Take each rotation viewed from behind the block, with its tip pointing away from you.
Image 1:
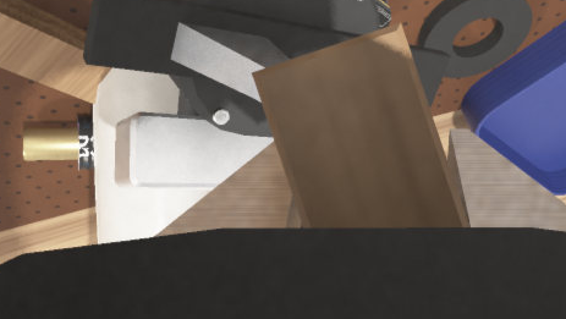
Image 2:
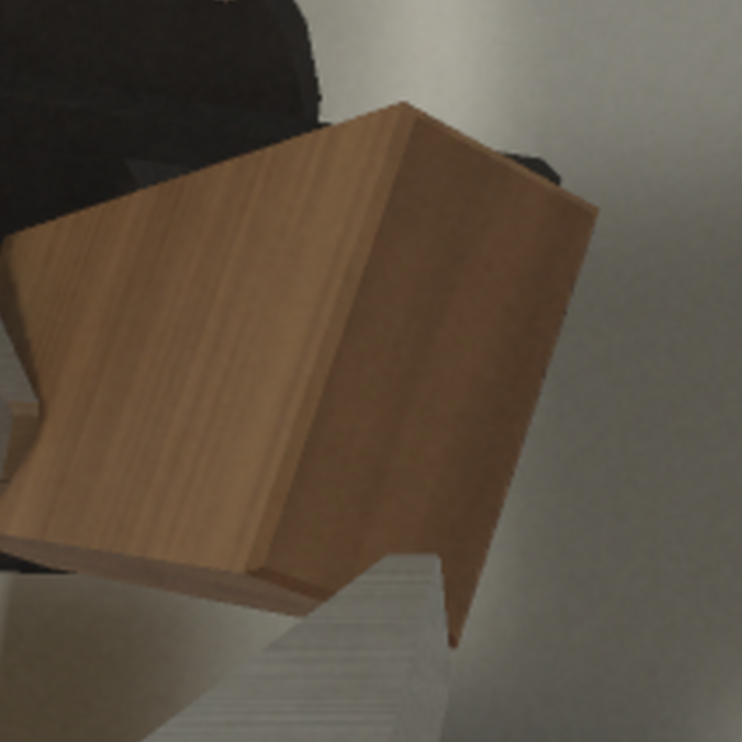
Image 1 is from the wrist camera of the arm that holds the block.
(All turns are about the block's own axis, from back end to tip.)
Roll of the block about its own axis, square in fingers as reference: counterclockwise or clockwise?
Counterclockwise

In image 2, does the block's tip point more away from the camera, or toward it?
Toward
